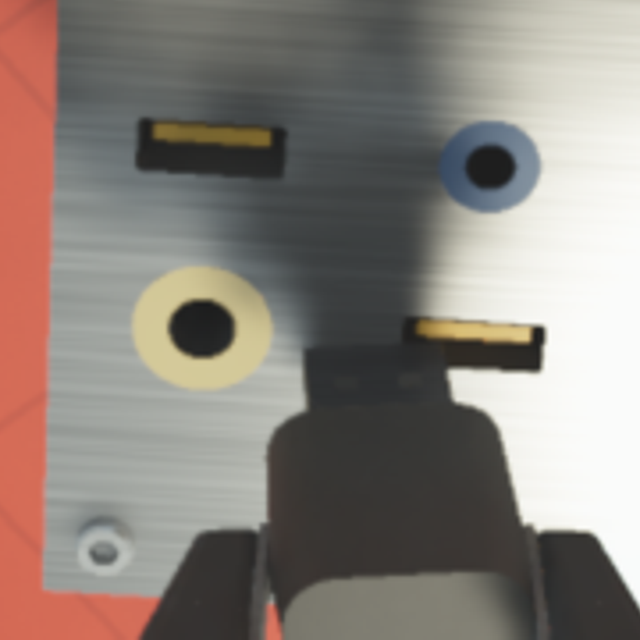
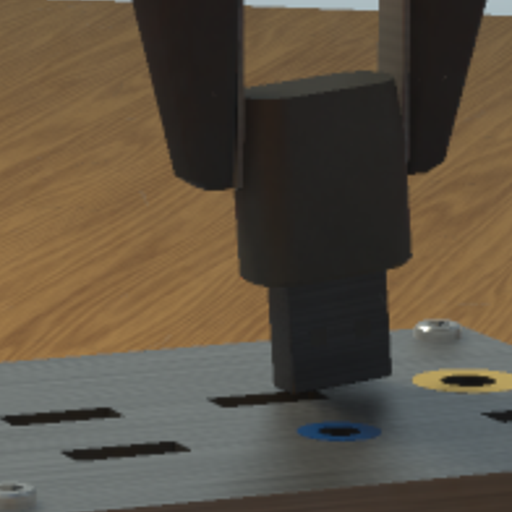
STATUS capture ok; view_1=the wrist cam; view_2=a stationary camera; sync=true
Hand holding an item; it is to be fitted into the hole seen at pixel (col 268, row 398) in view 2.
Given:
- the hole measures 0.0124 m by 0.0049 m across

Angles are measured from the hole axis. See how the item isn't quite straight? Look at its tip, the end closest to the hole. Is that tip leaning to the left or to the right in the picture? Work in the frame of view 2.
Right

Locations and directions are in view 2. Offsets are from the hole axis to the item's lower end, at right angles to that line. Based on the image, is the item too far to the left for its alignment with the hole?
No

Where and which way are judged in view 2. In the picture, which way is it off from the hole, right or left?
right

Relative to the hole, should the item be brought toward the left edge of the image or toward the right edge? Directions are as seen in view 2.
It should be brought toward the left edge.

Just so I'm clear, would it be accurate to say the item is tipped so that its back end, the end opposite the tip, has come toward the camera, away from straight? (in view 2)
Yes

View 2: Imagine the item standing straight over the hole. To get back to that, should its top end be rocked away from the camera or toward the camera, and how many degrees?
Away from the camera, 2 degrees.

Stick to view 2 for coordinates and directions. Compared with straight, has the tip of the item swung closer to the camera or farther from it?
farther

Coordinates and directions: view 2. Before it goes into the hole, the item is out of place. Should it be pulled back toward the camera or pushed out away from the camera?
Pulled back

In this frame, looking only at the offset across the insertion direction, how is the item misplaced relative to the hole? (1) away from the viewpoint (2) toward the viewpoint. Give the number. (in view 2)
1

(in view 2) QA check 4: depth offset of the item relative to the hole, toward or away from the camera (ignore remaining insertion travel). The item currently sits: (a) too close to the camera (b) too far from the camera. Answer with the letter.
b
